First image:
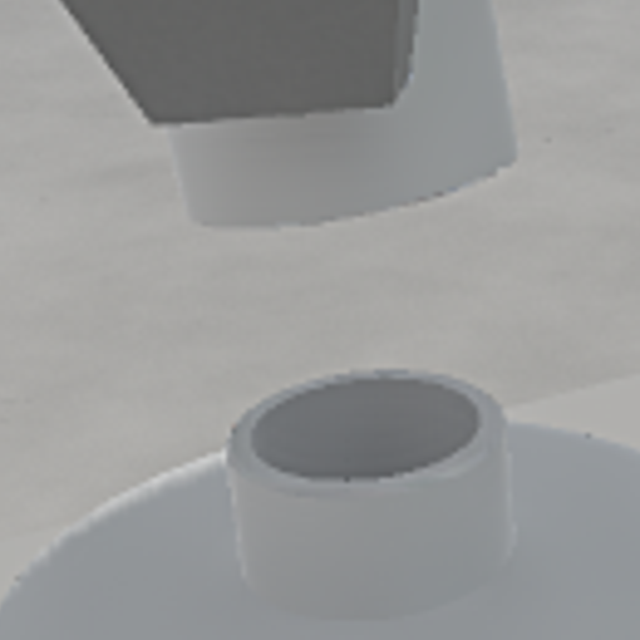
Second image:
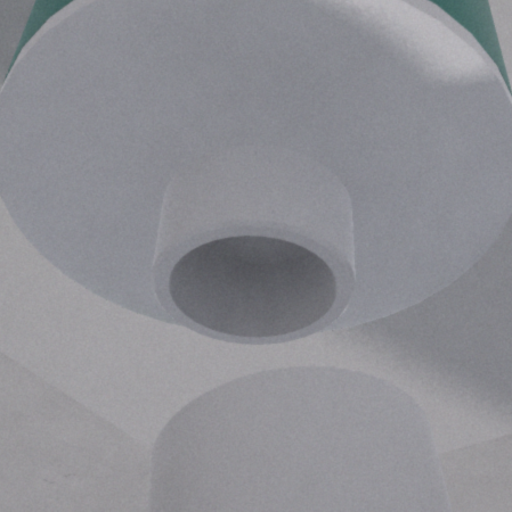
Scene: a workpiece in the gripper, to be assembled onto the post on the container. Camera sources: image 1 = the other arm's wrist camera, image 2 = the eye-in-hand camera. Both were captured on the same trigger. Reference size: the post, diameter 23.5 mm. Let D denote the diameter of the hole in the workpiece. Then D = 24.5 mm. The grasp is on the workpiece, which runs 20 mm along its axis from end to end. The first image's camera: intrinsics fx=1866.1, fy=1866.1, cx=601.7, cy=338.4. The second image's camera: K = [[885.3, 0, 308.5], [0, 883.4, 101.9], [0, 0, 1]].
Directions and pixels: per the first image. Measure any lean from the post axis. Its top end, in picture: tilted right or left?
left
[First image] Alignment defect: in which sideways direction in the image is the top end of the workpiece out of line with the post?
Left
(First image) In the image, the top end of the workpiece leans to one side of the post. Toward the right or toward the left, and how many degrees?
Toward the left, 5.8°
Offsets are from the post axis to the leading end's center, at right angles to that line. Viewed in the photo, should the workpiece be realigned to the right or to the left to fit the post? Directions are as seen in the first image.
Left
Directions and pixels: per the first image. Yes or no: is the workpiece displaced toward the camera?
No
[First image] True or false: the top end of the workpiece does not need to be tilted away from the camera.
True
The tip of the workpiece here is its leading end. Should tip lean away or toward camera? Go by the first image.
away
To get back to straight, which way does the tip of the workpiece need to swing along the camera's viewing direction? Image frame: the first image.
Away from the camera
